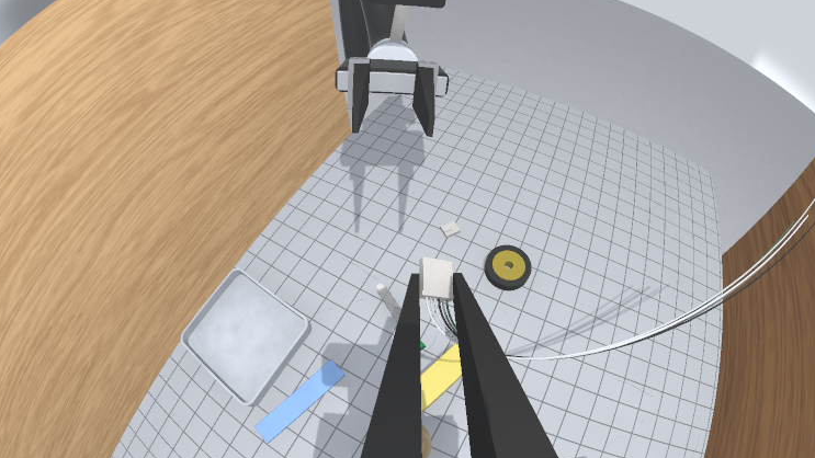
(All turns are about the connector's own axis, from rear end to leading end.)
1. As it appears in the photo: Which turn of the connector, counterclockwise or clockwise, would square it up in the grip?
Counterclockwise
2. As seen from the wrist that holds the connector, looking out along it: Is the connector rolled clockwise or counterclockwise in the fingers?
Clockwise
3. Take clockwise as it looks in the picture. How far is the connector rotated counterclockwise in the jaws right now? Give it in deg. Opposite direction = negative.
-25
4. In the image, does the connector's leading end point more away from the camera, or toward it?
Away
